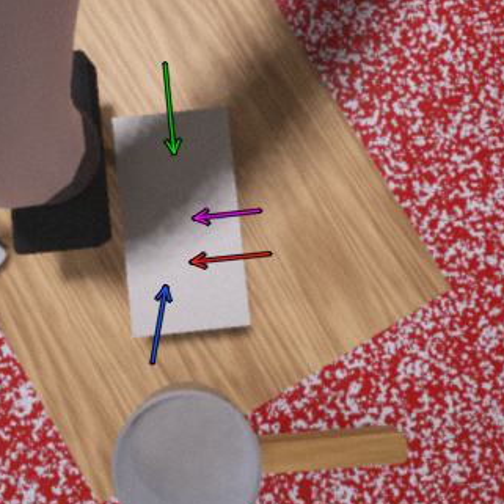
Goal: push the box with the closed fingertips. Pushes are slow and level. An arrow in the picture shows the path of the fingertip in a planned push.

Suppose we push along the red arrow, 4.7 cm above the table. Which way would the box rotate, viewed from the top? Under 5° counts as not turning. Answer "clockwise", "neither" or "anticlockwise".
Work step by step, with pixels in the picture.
The push goes from (269, 253) to (191, 261).
In the picture, it goes mostly left.
The center of mass is at (181, 217).
The push's line passes below the center of mass.
Pushing left, below the center of mass, turns it clockwise.
Answer: clockwise
